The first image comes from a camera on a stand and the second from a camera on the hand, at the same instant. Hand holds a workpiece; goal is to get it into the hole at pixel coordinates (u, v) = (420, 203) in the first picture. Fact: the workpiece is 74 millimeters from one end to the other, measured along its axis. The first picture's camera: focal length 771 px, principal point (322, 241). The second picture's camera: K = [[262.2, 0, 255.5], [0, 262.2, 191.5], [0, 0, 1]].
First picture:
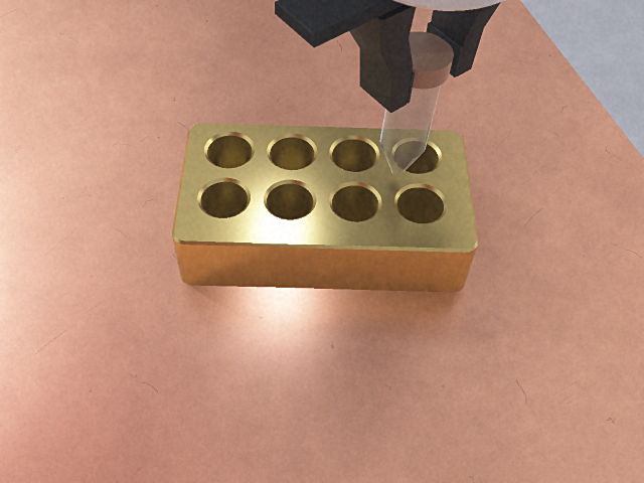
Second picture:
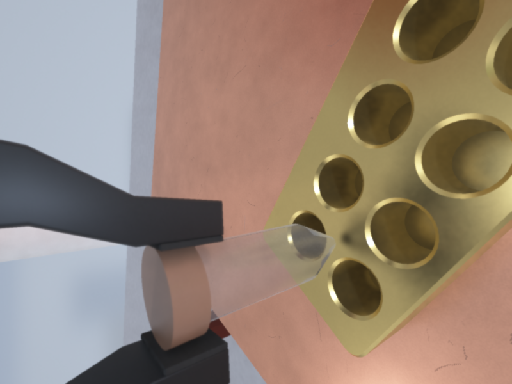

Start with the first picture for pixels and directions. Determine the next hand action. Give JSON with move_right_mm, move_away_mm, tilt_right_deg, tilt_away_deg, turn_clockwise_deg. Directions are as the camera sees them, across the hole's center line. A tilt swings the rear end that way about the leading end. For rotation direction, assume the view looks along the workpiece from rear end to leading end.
{"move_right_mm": 14.6, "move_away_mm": -12.9, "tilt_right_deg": -2, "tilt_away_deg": -2, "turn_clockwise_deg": 0}
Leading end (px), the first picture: (396, 171)
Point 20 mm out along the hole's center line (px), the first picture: (426, 176)
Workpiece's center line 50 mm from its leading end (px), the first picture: (413, 94)
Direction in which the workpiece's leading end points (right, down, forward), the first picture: [-0.07, 0.62, 0.78]
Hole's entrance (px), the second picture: (305, 235)
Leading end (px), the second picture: (330, 242)
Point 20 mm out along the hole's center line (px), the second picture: (276, 241)
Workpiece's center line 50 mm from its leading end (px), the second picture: (233, 271)
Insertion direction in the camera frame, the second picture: [0.79, -0.03, 0.61]
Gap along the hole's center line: 5.8 mm
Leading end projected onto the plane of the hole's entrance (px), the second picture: (338, 240)
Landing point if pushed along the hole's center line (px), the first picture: (395, 179)
